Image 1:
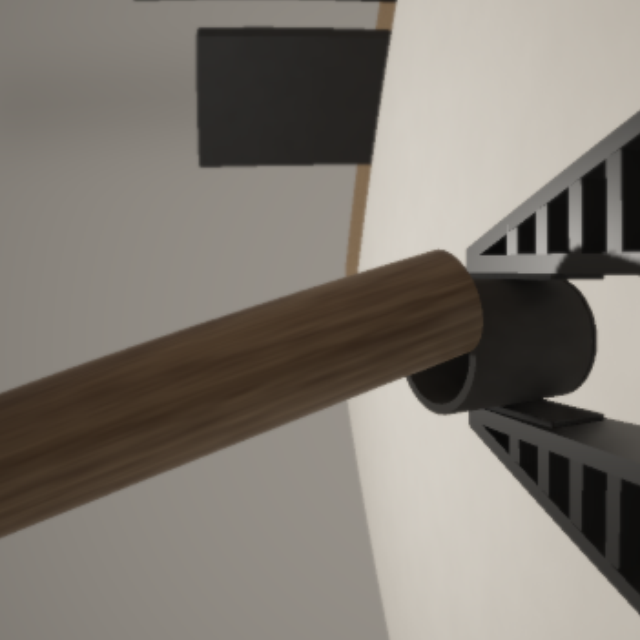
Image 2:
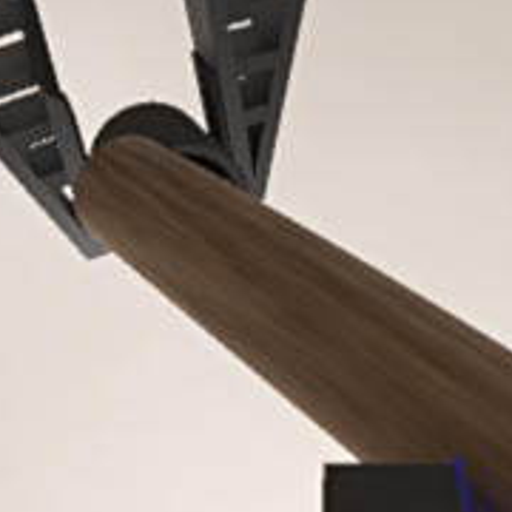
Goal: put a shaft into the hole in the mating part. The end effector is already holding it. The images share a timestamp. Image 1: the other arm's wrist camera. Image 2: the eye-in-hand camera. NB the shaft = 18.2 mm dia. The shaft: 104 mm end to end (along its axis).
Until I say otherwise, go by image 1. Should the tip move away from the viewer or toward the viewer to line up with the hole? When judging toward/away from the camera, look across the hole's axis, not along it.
Away
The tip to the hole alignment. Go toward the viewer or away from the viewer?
Away
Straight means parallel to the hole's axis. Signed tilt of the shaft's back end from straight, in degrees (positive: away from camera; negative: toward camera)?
+4.9°
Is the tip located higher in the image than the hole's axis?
Yes
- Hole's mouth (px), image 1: (435, 348)
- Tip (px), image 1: (449, 301)
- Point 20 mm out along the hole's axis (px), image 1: (337, 358)
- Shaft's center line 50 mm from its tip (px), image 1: (167, 402)
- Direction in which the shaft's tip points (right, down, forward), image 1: [0.76, -0.31, 0.57]
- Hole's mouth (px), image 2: (183, 210)
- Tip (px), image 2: (124, 189)
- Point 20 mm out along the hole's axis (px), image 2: (215, 255)
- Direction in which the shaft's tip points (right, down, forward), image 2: [-0.57, -0.47, 0.68]
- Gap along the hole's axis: 2.7 mm
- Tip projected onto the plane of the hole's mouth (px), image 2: (121, 184)
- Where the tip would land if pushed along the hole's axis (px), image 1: (462, 300)
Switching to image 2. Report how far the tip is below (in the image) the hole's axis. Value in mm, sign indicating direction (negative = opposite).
-6.3
